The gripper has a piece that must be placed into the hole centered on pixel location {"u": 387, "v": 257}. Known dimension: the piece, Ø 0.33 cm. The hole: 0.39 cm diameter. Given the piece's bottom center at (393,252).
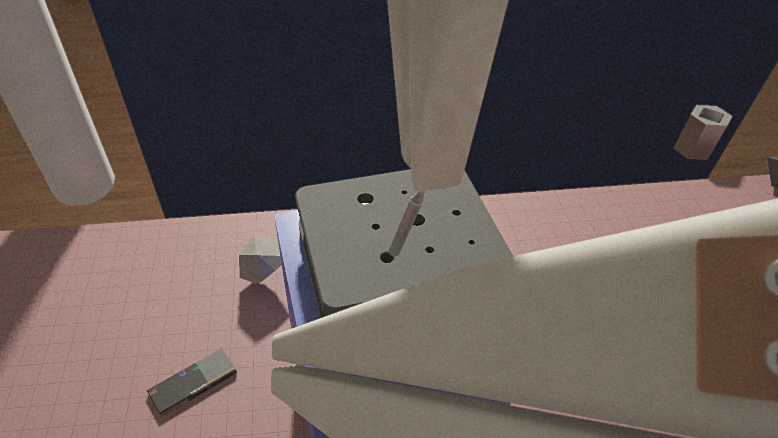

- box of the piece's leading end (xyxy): [388, 247, 399, 257]
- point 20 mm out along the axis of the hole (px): (389,208)
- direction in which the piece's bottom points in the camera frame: [-0.15, 0.53, 0.83]
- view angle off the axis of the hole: 42°
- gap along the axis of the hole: 0.73 cm
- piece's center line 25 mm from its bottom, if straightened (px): (398,185)
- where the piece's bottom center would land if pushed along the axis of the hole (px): (392,268)
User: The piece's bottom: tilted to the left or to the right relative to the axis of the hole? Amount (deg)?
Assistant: left, 11°
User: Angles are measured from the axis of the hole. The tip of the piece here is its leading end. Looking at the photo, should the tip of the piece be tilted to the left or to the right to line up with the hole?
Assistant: To the right.
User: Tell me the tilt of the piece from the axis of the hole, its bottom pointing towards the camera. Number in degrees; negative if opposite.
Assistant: -8
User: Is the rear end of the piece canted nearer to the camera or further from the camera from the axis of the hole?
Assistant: nearer
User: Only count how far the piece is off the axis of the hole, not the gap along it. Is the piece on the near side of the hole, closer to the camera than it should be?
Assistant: Yes
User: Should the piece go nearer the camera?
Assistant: No
